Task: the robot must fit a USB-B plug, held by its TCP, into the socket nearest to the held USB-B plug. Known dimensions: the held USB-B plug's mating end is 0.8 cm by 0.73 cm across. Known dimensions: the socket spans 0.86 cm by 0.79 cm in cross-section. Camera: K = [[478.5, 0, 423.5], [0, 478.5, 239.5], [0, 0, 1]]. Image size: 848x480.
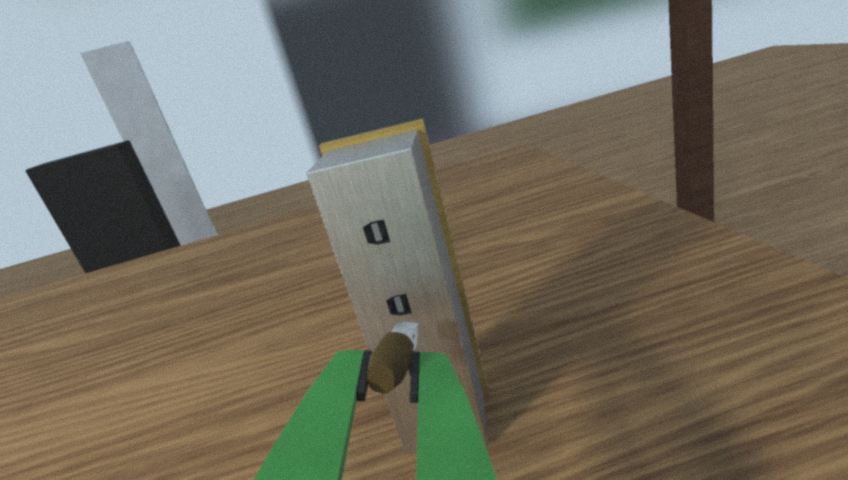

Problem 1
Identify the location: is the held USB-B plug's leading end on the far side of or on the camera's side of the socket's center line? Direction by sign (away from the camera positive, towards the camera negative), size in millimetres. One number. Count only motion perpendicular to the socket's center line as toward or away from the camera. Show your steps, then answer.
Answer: Leading end at (407, 331), socket at (398, 305)
Gap along the axis ≈ 12.5 mm
Pushed straight in, it lands at (409, 312)
Its miss has a component of 4.7 px away from the camera
Scale that way ≈ 2.35 px/mm
Offset = 4.7 / 2.35 = 2.0 mm
So: 2.0
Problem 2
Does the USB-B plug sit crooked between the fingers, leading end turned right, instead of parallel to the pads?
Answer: yes
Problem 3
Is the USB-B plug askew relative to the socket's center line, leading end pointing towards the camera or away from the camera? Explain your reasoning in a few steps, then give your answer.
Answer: Leading end at (407, 331)
20 mm back along its center line: (390, 362)
If it were straight, that would be at (401, 370)
The difference has a component of 5.3 px towards the camera
At about 2.66 px/mm, that's 5.3 / 2.66 = 2.0 mm
Its back end leans asin(2.0 / 20) = 6° that way, so its leading end points away from the camera
So: away
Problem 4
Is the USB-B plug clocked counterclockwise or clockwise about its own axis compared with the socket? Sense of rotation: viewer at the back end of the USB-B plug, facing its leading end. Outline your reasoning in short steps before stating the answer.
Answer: Across its leading end, its midline runs from (396, 330) to (417, 333)
Matched to the socket, that would run from (397, 333) to (417, 330)
So it's rolled about 15° clockwise
So: clockwise
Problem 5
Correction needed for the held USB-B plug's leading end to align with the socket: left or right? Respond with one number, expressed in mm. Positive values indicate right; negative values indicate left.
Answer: -4.4
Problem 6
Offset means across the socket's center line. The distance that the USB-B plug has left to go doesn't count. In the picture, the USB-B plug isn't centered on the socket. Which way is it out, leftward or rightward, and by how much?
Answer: Rightward, 4.4 mm
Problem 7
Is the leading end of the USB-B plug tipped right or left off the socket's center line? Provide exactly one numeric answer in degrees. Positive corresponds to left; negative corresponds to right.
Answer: -11
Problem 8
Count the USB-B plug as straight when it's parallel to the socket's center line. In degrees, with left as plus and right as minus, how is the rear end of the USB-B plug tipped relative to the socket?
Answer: +11°
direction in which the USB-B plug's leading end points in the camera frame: [0.22, -0.27, 0.94]
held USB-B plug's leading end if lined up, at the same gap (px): (395, 325)
